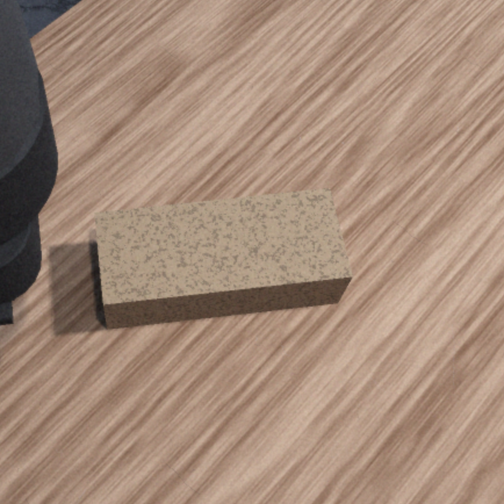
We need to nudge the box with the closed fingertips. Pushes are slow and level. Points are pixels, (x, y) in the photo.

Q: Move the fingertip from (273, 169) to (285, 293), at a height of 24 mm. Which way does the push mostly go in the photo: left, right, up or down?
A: down

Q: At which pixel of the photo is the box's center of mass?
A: (218, 258)

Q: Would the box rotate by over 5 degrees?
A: Yes.
